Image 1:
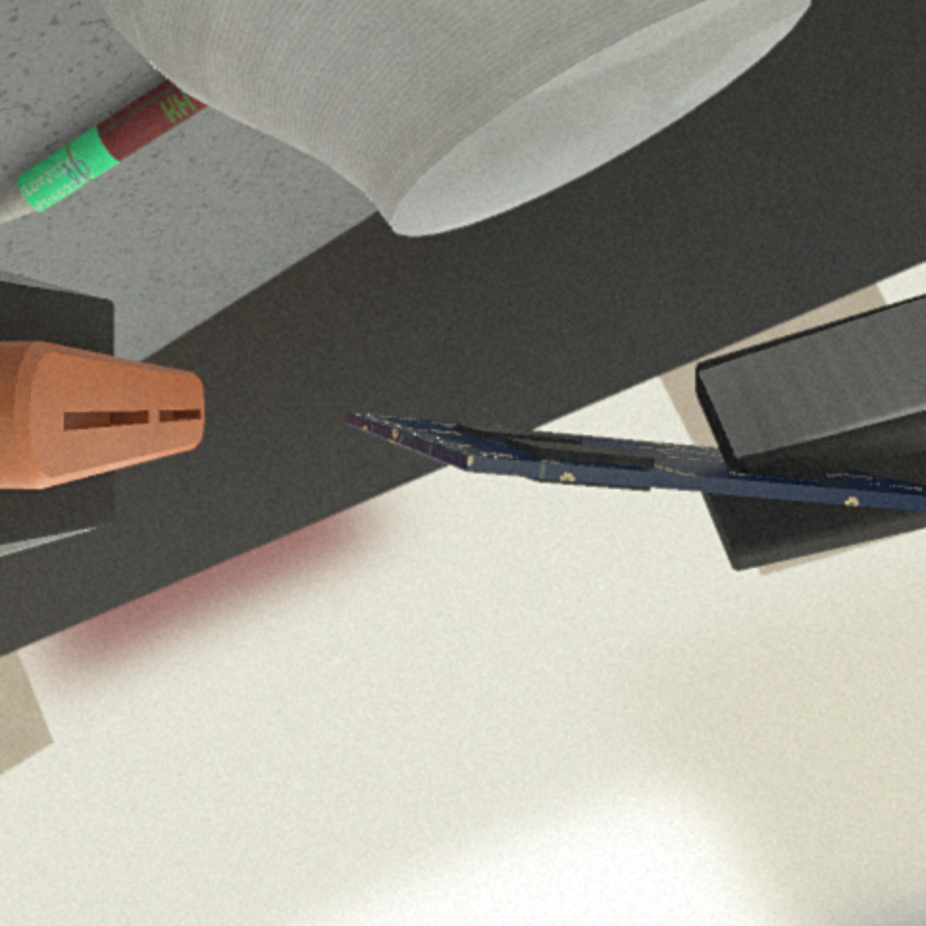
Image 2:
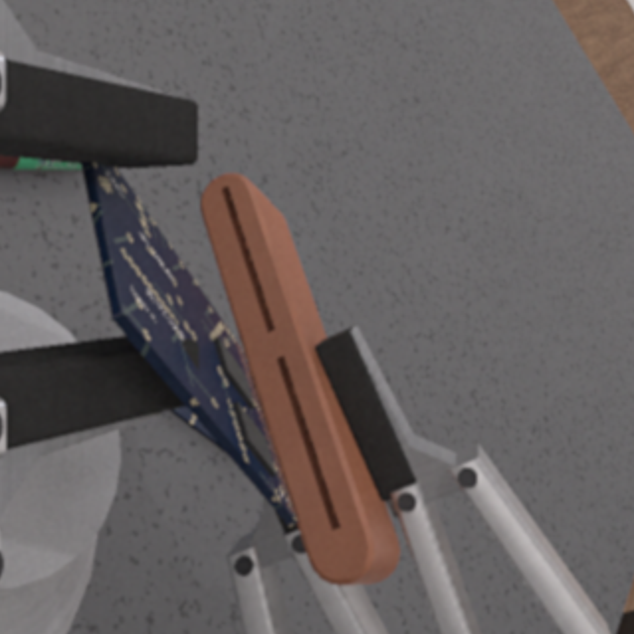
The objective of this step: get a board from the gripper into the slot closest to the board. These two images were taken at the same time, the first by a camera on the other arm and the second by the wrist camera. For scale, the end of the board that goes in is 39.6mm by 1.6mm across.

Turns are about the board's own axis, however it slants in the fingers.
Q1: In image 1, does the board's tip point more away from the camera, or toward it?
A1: toward
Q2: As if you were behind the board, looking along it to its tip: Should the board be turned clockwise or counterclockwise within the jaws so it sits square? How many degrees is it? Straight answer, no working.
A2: 32 degrees clockwise
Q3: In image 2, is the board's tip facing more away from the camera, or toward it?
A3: away
